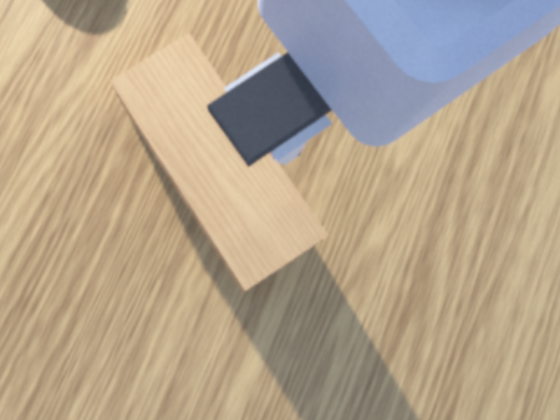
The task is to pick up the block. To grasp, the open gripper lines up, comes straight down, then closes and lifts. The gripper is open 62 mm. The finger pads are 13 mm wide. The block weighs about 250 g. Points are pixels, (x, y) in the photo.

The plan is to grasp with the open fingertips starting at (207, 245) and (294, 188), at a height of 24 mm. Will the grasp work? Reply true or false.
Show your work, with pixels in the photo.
Way in: clear.
The fingers overlap it by 32 mm from their tips.
Width at the pads: 52 mm
Once gripped, the pads press on it head-on.
Weight: about 250 g
Center of mass: (217, 167), 35 mm horizontally from the middle of where it's gripped
The pads can hold that.
Answer: true
